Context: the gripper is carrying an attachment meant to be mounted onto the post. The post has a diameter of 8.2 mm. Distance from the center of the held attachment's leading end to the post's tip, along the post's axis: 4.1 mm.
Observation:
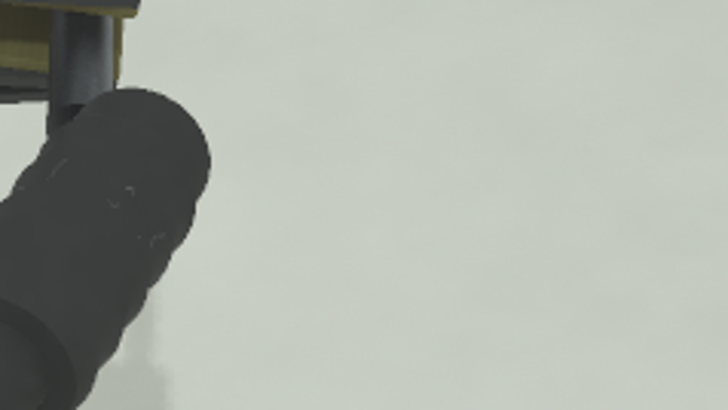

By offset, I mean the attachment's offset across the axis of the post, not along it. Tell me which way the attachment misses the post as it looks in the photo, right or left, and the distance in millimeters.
Right, 7 millimeters
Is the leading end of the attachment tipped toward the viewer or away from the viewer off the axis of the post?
away
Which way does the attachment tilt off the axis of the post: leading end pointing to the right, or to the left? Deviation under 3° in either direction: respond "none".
right
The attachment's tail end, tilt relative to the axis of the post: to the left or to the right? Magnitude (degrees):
21.0° left
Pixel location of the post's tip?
(79, 129)
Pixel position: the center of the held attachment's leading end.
(138, 156)
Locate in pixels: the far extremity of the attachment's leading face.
(131, 219)
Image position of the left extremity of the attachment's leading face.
(68, 146)
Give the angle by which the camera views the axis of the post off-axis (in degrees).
42.1
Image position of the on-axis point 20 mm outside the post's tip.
(76, 250)
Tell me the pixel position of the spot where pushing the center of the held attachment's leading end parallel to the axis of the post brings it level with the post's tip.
(138, 132)
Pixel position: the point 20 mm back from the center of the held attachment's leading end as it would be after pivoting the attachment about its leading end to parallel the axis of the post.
(139, 280)
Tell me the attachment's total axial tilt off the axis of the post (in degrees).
24.2
